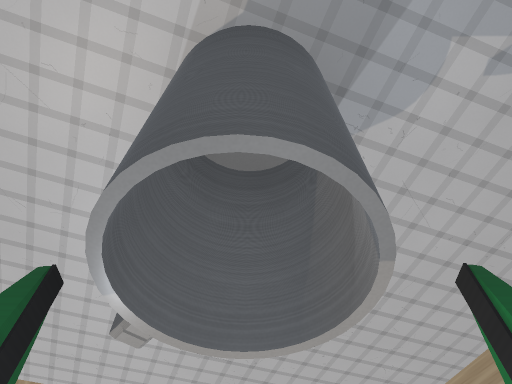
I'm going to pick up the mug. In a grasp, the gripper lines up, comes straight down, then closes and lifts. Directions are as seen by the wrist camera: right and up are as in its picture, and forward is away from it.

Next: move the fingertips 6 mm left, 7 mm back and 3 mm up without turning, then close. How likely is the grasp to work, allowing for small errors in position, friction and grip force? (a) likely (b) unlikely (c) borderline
c

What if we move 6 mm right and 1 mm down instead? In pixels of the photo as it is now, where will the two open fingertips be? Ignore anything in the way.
[86, 278] and [484, 277]

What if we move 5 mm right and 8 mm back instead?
[61, 281] and [498, 280]
